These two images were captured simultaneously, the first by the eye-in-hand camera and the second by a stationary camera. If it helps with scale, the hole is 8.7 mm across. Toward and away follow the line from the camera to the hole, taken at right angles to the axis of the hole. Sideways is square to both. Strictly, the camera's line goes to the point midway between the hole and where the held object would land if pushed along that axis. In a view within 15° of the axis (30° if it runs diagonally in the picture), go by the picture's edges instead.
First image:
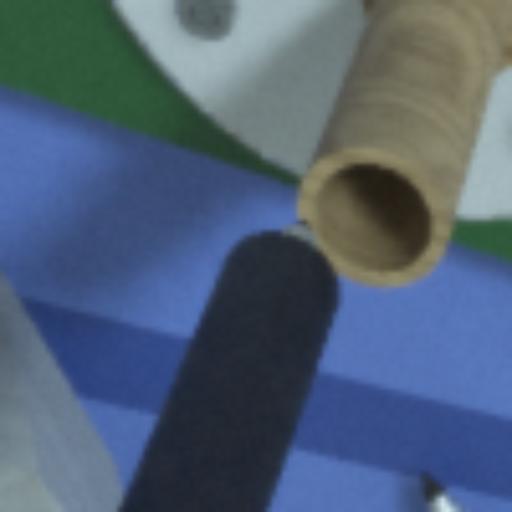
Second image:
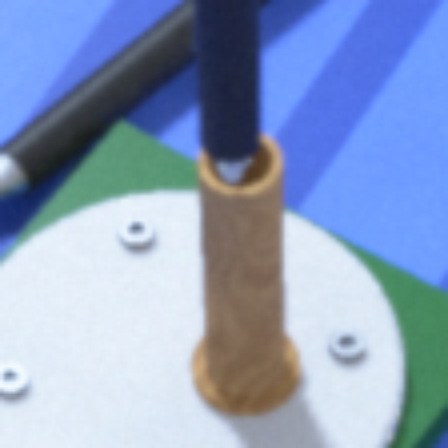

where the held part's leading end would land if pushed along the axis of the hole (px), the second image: (232, 190)
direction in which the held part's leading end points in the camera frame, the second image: [0.01, 0.62, 0.78]
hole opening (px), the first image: (373, 219)
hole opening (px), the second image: (240, 161)
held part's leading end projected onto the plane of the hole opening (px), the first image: (306, 219)
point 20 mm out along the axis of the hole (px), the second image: (237, 66)
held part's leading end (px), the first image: (304, 225)
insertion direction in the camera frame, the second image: [0.01, 0.62, 0.78]
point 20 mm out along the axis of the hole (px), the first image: (332, 340)
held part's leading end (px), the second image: (232, 186)
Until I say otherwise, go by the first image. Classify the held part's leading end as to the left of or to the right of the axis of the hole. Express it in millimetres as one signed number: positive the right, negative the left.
-4.4
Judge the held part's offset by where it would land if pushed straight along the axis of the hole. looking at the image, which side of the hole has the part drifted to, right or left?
left
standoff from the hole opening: 1.0 mm
